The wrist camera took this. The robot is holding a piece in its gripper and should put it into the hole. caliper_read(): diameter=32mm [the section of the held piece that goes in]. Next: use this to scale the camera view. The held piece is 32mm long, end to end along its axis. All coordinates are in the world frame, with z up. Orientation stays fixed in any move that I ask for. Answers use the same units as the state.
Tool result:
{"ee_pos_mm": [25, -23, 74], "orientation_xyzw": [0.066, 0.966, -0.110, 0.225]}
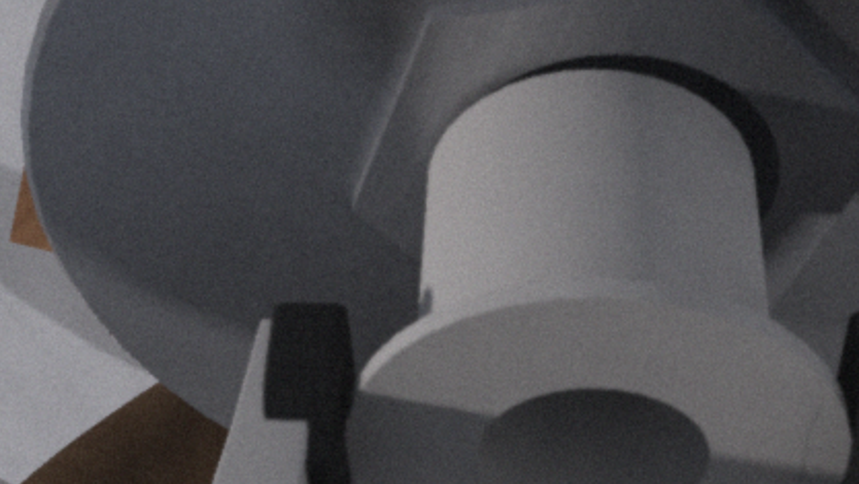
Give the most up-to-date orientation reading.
[0.066, 0.966, -0.110, 0.225]
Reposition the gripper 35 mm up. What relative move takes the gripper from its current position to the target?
[0, 0, 35]
